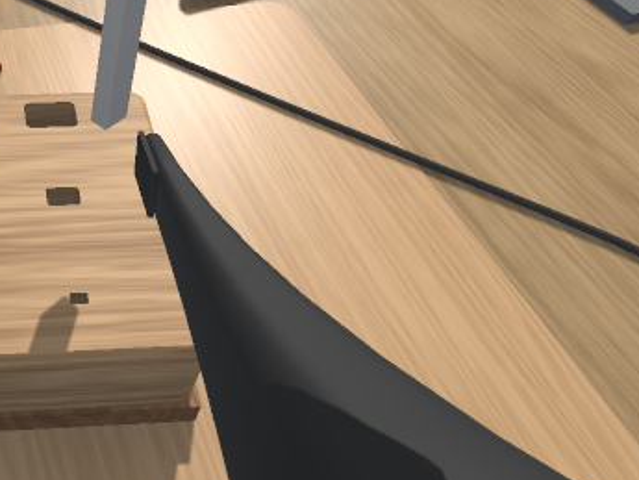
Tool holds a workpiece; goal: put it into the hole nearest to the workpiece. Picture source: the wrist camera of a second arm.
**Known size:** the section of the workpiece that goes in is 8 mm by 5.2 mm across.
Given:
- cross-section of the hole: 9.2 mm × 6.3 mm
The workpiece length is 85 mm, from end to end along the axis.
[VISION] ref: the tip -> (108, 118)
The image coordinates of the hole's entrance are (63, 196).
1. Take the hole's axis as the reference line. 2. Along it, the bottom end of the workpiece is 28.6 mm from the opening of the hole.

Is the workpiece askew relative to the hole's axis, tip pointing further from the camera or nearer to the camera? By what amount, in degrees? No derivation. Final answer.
3 deg nearer
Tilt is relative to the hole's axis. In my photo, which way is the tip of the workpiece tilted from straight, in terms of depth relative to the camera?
Toward the camera
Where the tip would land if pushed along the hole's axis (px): (96, 193)
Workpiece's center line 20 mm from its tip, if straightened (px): (119, 54)
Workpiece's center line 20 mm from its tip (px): (118, 51)
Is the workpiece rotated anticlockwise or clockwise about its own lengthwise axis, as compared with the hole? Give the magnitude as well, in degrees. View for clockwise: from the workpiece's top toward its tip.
38 deg anticlockwise
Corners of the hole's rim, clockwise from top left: (45, 188), (78, 186), (81, 204), (47, 205)
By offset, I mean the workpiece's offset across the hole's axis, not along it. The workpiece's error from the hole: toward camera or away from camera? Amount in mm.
Away from camera, 3 mm.
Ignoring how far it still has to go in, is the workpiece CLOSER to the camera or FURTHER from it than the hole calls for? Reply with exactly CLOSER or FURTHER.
FURTHER
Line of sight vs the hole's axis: 40 deg
